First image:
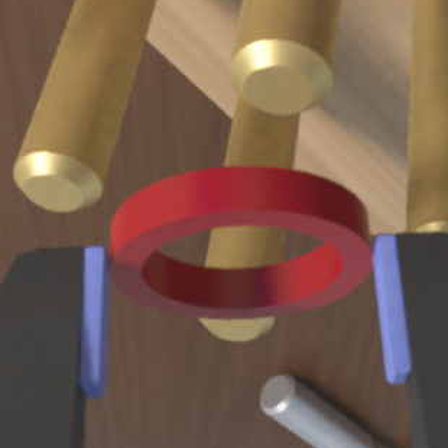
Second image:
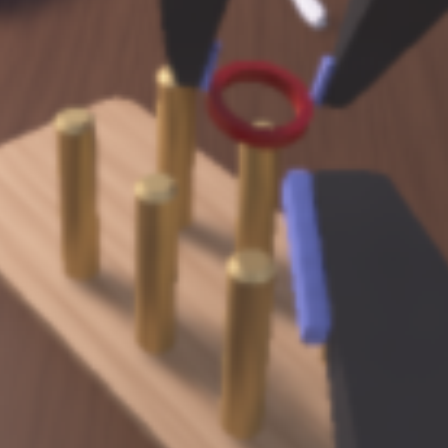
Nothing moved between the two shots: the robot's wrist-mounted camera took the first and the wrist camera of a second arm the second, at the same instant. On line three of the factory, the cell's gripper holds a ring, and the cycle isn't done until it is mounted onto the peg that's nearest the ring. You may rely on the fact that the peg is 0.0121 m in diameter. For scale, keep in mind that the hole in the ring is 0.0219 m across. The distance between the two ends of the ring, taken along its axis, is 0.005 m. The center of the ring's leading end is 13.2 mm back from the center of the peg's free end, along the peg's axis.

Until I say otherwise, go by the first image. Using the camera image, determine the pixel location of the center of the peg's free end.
(278, 90)

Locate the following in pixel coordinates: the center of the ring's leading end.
(240, 227)

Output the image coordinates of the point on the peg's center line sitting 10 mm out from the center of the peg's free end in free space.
(268, 157)

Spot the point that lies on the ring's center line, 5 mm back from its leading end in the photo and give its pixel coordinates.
(242, 268)

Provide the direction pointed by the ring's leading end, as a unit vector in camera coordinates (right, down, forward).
[-0.05, -0.85, 0.53]

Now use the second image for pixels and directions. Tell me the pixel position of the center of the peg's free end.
(262, 130)

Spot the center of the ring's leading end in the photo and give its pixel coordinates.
(257, 110)

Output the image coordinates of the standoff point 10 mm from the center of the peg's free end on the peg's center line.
(263, 101)

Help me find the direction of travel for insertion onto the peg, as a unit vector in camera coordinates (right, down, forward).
[0.00, 0.84, 0.54]

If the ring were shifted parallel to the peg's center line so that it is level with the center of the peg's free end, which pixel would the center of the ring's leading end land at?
(254, 149)

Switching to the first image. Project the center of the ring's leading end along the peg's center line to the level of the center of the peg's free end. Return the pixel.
(255, 139)

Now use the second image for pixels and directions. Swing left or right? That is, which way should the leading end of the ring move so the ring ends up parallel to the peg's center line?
right

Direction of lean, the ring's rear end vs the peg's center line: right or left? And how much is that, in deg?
right, 10.5°

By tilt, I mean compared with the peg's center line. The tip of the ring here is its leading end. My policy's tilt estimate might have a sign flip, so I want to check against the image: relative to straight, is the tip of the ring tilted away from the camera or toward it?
The tip is tilted away from the camera.

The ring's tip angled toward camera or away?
away

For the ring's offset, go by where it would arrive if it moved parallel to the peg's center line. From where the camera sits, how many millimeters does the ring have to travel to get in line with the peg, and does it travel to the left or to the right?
1.7 mm, to the right

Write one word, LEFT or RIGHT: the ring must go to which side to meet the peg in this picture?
RIGHT

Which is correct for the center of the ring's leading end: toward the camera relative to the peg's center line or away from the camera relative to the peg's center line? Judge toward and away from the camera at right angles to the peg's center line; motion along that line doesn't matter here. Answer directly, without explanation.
toward

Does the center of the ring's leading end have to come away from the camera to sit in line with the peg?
yes

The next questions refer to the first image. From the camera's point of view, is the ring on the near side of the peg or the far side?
The far side.

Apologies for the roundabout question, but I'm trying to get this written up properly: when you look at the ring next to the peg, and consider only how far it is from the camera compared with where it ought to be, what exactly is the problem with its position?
It's too far from the camera

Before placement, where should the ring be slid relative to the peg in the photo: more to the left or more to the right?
It should be slid more to the right.

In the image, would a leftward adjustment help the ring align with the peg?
No
